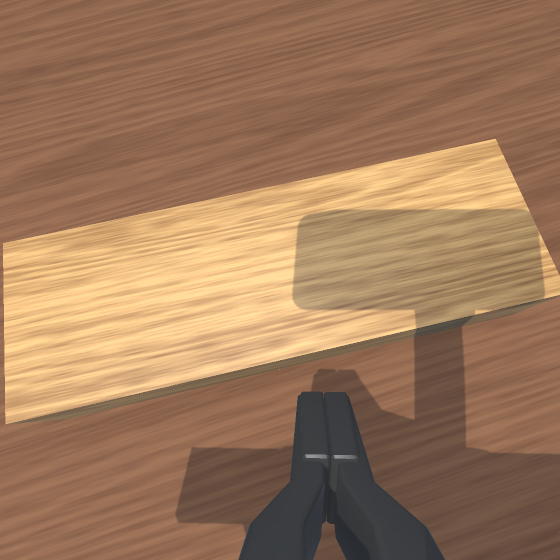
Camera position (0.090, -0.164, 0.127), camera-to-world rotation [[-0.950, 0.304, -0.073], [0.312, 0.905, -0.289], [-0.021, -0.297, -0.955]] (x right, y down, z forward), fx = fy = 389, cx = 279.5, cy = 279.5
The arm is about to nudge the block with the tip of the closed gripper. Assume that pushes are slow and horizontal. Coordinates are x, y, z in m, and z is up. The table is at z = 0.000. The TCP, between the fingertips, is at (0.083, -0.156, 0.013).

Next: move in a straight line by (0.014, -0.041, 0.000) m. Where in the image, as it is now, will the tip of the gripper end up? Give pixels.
(232, 301)

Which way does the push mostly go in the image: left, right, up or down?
up

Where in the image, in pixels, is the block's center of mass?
(276, 281)

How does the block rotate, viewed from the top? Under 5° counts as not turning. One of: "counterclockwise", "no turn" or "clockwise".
clockwise

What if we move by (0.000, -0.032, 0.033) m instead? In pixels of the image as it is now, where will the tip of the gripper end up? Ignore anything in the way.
(283, 280)

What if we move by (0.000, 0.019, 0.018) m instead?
(359, 518)

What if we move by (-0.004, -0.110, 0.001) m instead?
(226, 106)
